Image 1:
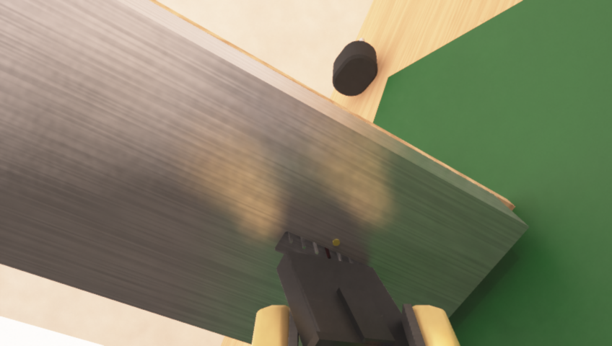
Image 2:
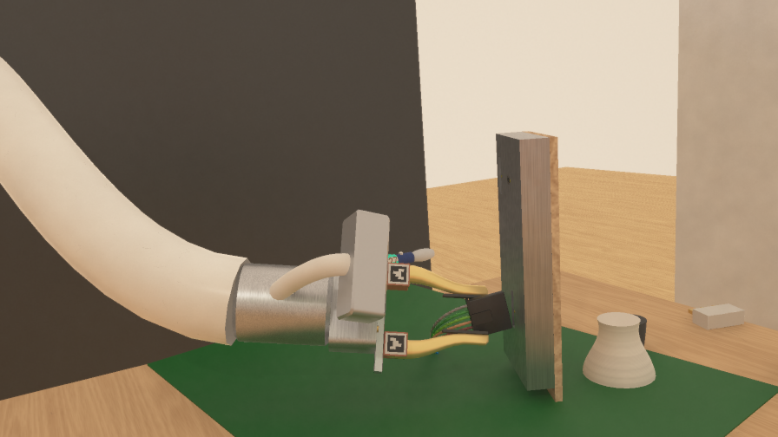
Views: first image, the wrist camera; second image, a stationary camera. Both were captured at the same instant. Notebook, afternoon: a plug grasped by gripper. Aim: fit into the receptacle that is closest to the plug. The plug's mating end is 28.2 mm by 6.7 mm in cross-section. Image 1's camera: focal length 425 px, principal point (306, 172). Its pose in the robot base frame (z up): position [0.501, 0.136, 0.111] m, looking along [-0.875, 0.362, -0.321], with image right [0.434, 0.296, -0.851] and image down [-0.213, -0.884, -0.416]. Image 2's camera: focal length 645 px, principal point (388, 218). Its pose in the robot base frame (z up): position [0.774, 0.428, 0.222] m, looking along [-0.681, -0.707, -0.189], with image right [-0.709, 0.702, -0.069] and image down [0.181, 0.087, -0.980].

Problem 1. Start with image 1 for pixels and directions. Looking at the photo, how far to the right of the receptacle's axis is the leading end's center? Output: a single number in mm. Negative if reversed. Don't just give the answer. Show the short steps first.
Leading end at (326, 268), receptacle at (324, 258)
Gap along the axis ≈ 4.1 mm
Pushed straight in, it lands at (324, 258)
Its miss has a component of 0.0 px to the left
Scale that way ≈ 3.59 px/mm
Offset = 0.0 / 3.59 = 0.0 mm
Final answer: 0.0
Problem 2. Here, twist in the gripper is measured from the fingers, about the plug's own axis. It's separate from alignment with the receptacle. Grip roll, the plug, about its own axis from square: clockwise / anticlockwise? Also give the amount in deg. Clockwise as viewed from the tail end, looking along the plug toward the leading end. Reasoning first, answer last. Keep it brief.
Across its leading end, its midline runs from (321, 277) to (332, 258)
Square in the fingers, that would run from (326, 277) to (326, 258)
So it's rolled about 27° clockwise
Final answer: 27 degrees clockwise
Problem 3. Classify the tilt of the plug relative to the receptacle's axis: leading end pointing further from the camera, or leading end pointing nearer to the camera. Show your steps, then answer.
Leading end at (326, 268)
20 mm back along its center line: (355, 325)
If it were straight, that would be at (341, 323)
The difference has a component of 7.1 px further from the camera
At about 3.17 px/mm, that's 7.1 / 3.17 = 2.2 mm
Its tail end leans asin(2.2 / 20) = 6° that way, so its leading end points nearer to the camera
Final answer: nearer
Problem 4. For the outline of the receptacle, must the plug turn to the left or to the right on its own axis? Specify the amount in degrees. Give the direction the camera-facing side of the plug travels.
5 degrees right
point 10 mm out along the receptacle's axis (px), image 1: (330, 282)
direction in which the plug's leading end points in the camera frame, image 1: [-0.29, -0.48, 0.83]
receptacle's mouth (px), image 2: (512, 308)
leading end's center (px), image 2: (507, 309)
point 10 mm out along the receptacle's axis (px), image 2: (499, 309)
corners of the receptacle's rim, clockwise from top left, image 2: (511, 289), (513, 291), (514, 328), (512, 325)
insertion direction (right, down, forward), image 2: [1.00, -0.08, 0.04]
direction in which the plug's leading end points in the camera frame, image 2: [0.97, -0.26, 0.02]
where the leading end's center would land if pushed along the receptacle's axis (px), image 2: (512, 308)
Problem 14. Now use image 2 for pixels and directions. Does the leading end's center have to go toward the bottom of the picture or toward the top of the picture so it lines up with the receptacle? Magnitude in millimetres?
0.0 mm
